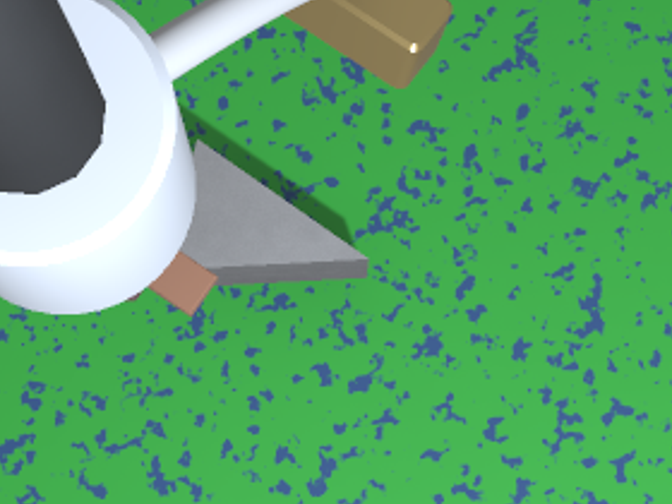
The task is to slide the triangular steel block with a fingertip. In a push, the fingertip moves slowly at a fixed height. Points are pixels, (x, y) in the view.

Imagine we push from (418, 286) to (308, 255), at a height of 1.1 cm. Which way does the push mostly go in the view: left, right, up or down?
left

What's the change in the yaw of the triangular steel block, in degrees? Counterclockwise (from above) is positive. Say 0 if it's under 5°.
0
